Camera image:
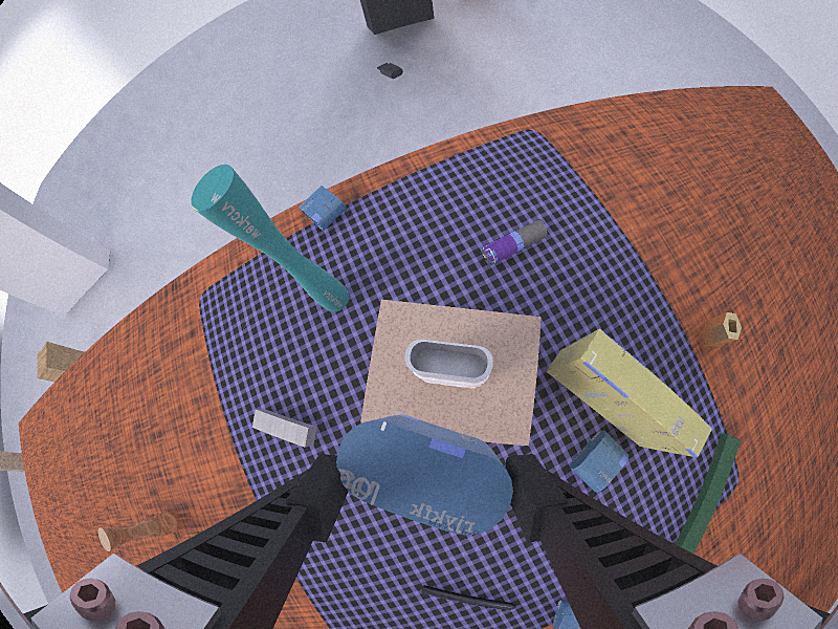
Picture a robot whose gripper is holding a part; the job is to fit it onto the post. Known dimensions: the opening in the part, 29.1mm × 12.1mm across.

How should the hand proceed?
Twist the part 11° counterclockwise, as seen from its top. Shift the part 4 mm right and 28 mm toward the top of the picture. Then slide it straight on.
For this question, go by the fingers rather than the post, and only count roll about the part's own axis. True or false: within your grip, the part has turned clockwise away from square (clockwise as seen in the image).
True
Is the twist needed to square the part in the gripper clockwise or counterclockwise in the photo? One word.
counterclockwise
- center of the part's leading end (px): [433, 456]
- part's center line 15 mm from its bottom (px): [428, 468]
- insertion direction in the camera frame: [0.11, 0.28, 0.96]
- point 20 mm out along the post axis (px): [445, 350]
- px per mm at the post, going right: 3.2
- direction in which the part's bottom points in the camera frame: [0.09, 0.27, 0.96]
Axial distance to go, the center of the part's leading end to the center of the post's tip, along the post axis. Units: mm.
Unclear from nearly end-on: probably 11 to 22 mm. A look from the side would help.
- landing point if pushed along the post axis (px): [437, 447]
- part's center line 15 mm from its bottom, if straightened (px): [427, 468]
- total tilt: 1°
